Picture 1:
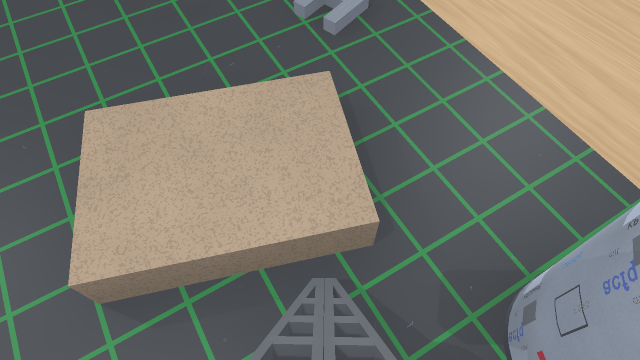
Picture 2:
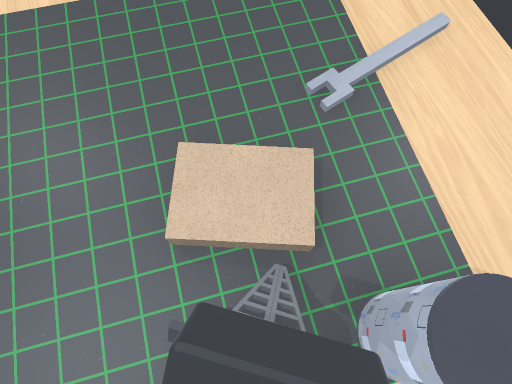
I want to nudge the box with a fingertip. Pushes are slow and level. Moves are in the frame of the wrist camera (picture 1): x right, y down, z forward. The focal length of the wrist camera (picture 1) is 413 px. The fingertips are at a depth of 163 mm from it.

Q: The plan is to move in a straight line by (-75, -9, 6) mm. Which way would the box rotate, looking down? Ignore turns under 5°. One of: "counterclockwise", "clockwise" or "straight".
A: clockwise

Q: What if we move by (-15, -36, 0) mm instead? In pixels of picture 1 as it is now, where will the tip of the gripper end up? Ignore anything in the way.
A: (285, 195)

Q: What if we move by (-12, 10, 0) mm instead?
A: (292, 312)

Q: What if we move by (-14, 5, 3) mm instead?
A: (289, 298)

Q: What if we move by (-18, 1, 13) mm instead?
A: (280, 283)

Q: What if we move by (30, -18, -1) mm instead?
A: (400, 241)
